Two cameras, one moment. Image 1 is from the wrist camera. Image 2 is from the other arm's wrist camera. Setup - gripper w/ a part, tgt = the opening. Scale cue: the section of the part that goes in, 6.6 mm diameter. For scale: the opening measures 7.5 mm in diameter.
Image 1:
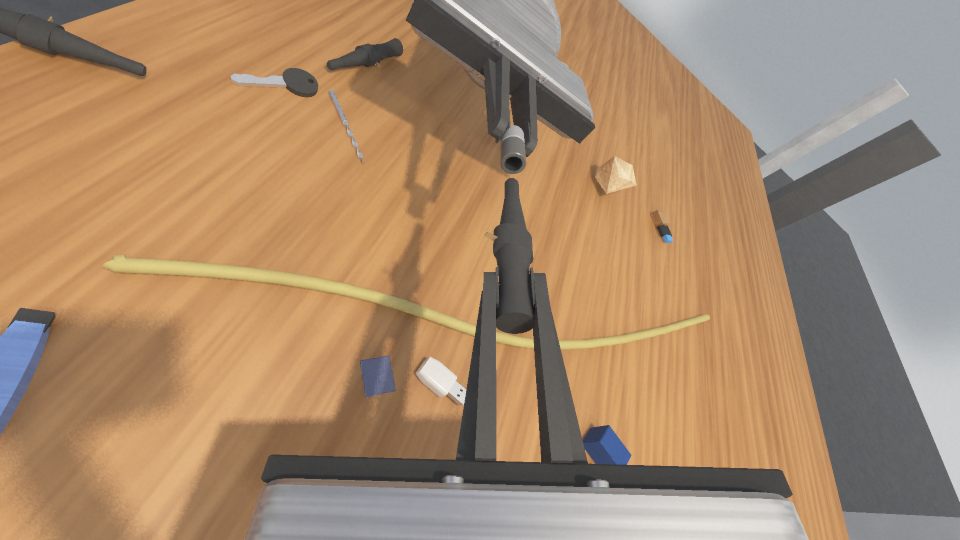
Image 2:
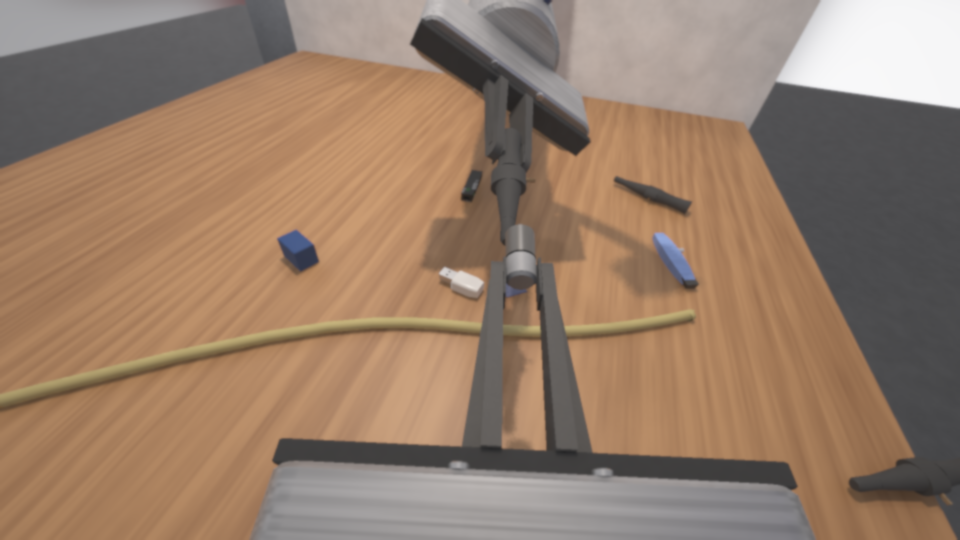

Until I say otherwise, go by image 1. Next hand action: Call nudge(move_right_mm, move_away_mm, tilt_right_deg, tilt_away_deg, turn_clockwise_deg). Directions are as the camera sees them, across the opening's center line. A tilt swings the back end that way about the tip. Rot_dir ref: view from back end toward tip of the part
nudge(1.3, -8.4, 1, 0, 0)
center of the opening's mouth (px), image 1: (513, 164)
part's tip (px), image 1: (511, 182)
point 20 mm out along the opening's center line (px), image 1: (514, 192)
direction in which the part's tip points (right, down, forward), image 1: [0.04, -0.77, 0.63]
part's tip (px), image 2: (507, 242)
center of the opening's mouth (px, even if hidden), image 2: (519, 234)
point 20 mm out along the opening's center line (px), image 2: (518, 200)
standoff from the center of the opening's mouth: 1.9 mm
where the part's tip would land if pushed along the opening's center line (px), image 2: (507, 245)
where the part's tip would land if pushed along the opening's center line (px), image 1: (511, 179)
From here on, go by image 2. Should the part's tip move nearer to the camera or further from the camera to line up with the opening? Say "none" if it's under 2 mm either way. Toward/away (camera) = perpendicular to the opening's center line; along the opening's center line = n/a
nearer
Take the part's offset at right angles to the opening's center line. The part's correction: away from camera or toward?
Toward the camera.
